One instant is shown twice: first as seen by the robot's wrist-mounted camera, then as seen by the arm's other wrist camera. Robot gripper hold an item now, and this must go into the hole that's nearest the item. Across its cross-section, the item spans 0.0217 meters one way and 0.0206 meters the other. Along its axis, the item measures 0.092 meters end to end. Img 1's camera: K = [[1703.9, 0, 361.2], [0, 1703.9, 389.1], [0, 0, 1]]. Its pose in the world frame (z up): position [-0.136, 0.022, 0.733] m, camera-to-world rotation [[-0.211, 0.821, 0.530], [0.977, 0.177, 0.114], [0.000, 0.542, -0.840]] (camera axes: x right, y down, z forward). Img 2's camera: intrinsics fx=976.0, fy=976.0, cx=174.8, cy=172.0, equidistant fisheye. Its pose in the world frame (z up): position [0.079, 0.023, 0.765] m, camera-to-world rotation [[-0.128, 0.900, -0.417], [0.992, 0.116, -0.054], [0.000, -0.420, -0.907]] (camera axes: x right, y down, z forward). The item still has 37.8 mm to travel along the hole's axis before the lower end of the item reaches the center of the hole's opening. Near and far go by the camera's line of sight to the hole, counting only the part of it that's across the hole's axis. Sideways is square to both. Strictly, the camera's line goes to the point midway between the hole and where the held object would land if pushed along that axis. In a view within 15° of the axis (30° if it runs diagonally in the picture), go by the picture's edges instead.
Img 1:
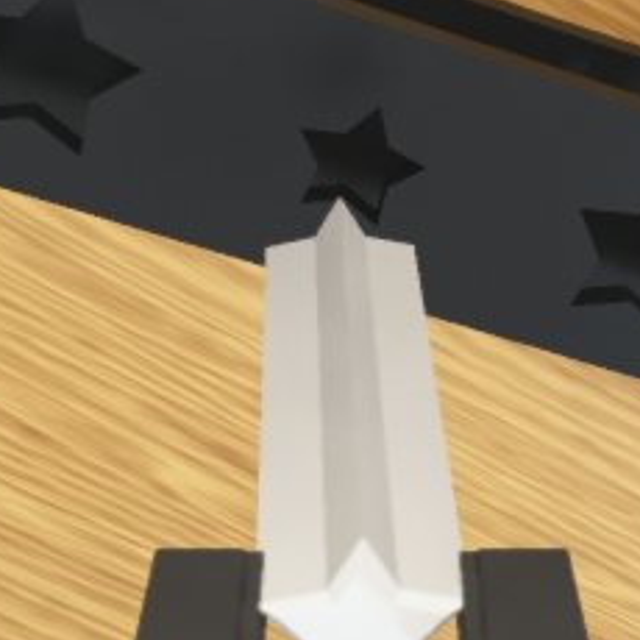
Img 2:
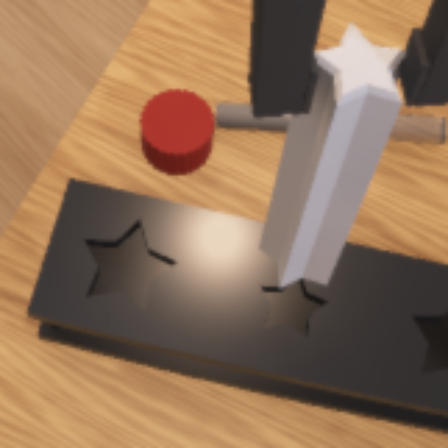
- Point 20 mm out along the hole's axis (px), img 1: (356,221)
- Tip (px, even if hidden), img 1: (340,265)
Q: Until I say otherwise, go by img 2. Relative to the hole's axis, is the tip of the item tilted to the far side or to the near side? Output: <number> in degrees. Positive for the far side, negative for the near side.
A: -5.1
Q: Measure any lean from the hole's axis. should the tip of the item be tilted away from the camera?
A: yes
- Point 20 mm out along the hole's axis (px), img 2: (299,284)
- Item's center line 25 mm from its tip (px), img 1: (344,340)
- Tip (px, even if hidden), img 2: (297,258)
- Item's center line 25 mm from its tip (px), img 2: (311,218)
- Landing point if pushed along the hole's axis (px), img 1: (342,156)
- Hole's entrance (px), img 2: (292,304)
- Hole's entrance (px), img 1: (356,167)
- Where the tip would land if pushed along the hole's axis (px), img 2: (283,299)
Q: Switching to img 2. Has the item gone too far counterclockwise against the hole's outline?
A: Yes
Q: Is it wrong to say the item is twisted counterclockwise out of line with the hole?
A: No
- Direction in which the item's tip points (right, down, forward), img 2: [-0.03, 0.49, 0.87]
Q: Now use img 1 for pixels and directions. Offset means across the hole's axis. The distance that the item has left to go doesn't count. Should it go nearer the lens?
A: No
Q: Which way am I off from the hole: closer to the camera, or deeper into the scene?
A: Closer to the camera.
